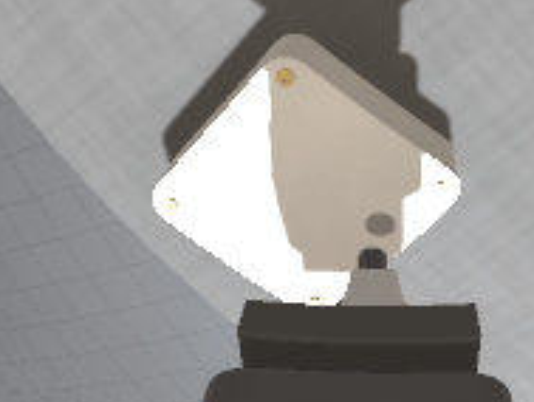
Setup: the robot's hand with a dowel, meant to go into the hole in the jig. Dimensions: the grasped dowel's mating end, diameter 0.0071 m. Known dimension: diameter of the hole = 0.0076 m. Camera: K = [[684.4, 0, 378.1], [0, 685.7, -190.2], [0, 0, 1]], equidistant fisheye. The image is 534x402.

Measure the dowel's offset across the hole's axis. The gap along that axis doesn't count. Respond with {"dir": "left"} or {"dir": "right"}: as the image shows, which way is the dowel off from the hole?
{"dir": "left"}
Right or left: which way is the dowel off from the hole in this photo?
It's off to the left.
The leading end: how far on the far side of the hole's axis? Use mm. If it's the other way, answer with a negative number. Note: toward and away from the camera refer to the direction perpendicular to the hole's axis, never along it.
3.4
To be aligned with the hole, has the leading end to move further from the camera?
No
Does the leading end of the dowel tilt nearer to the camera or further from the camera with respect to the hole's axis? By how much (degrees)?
Can't tell exactly from this view: probably between 9 degrees nearer and 36 degrees further. I'd look again from closer, or from another side.
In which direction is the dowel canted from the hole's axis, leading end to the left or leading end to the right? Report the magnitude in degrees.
Can't tell exactly from this view: probably between 17 degrees left and 22 degrees right. A closer look or another angle would help.
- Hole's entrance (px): (380, 226)
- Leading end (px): (372, 258)
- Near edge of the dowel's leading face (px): (372, 247)
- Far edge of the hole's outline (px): (379, 237)
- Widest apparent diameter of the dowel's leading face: 29 px
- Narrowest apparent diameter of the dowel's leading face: 22 px
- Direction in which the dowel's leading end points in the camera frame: [0.01, 0.01, 1.00]
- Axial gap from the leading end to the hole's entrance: 9.9 mm
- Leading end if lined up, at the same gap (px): (379, 247)
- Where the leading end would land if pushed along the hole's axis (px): (373, 236)
